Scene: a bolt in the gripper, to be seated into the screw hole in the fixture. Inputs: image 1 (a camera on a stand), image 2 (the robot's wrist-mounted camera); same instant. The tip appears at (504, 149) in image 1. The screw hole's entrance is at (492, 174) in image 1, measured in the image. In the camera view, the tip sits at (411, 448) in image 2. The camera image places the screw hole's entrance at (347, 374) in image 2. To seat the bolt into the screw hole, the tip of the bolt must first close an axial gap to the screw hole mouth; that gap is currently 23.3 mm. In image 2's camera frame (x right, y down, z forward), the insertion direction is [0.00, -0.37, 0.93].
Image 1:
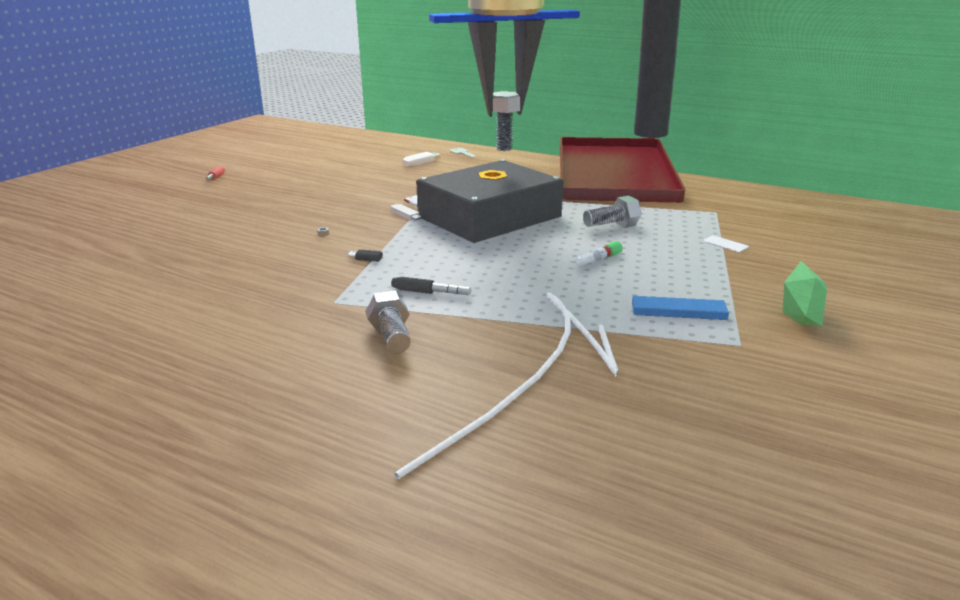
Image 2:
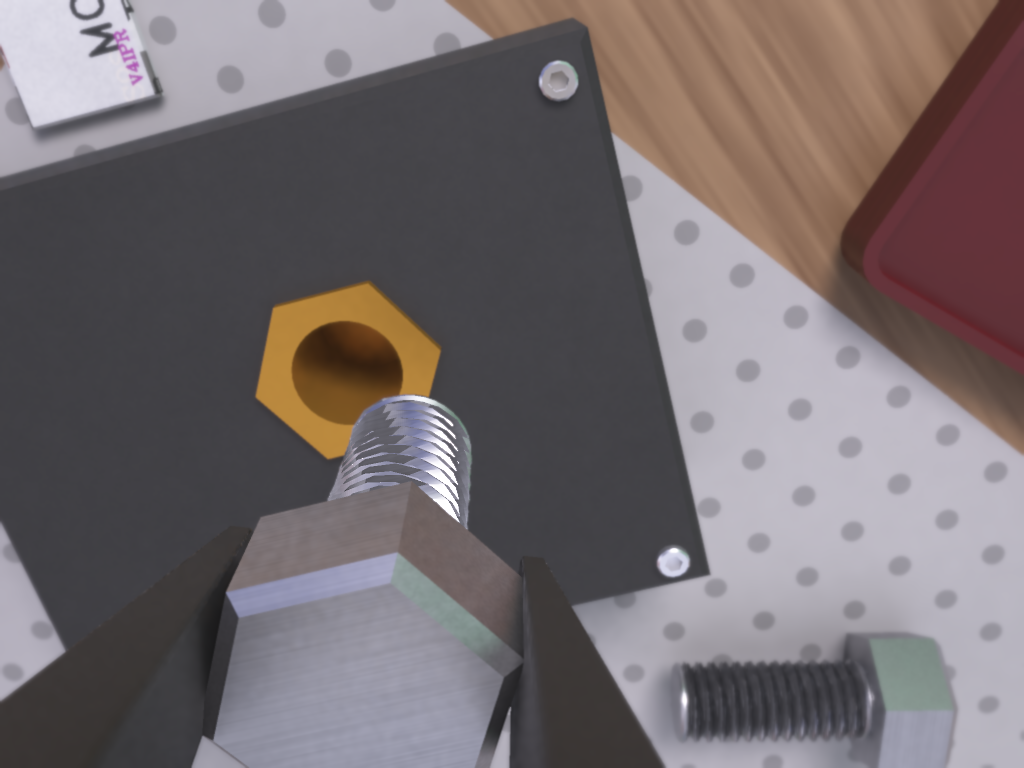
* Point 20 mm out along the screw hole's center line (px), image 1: (492, 153)
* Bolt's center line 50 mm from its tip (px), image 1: (505, 95)
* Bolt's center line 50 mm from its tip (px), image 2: (358, 701)
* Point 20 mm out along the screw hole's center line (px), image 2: (325, 428)
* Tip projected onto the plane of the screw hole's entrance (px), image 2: (425, 382)
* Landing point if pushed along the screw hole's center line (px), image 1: (504, 173)
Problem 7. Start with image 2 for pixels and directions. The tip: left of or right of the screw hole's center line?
Right
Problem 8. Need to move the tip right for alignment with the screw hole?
No
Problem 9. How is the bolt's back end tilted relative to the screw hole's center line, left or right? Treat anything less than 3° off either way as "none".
none
